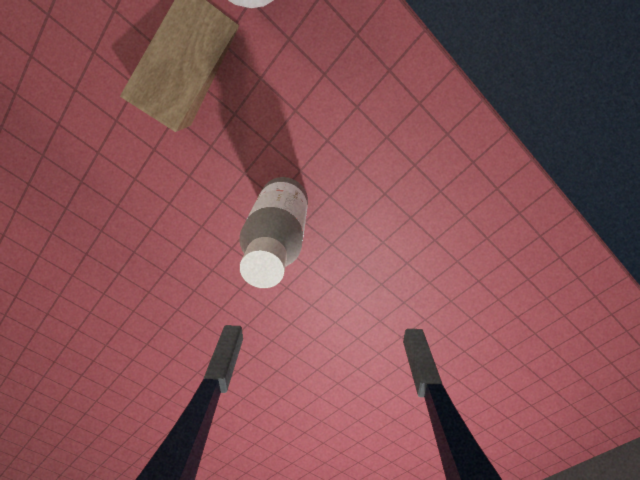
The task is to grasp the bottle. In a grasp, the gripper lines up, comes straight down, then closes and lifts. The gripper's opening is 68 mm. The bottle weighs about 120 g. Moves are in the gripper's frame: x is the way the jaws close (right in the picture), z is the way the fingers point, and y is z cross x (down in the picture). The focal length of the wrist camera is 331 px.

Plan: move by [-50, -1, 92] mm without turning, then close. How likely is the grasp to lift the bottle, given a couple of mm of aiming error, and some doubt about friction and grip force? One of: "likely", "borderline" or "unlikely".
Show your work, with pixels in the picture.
Open fingertips: [199, 231] and [300, 233]
Their height above the table: 101 mm
Way in: clear.
The fingers overlap it by 22 mm from their tips.
They only catch its edge, so the first finger pushes it aside.
Answer: unlikely

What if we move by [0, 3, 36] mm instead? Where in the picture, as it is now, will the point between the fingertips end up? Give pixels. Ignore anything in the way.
[323, 289]

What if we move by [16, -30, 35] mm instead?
[359, 234]
